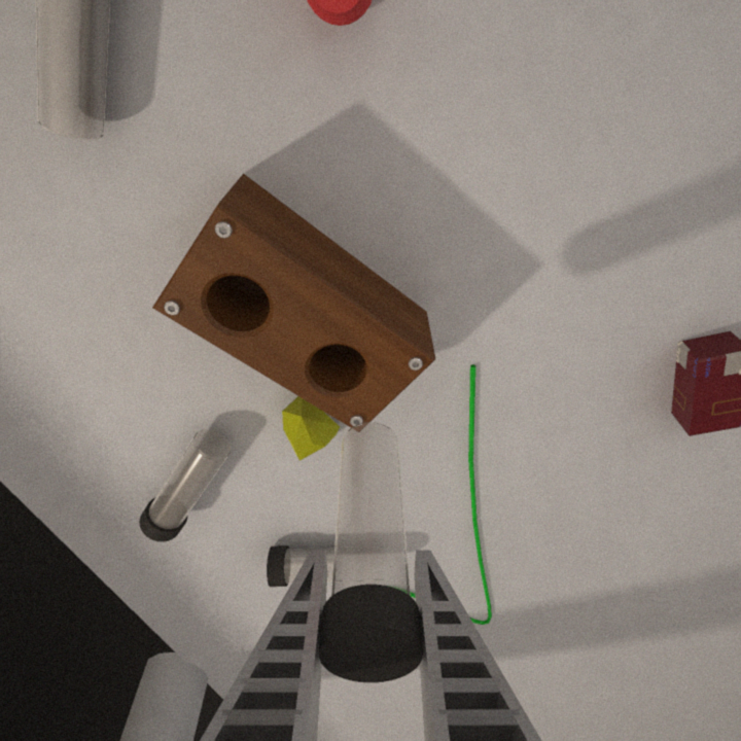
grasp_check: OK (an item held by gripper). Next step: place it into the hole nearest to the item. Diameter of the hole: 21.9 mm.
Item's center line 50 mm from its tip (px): (370, 573)
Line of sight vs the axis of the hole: 35°

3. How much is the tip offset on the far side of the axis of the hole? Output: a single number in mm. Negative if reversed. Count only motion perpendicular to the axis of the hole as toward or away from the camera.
7.3

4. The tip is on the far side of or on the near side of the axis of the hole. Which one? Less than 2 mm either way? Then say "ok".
Far side
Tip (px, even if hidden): (370, 442)
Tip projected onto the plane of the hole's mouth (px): (370, 388)
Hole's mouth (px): (337, 371)

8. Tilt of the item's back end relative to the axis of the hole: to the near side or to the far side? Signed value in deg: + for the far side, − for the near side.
-2
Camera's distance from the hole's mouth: 19.3 cm
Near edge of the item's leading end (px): (371, 422)
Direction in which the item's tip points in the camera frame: [0.00, -0.54, 0.84]
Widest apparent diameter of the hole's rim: 58 px
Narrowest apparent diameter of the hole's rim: 47 px
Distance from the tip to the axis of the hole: 14.6 mm
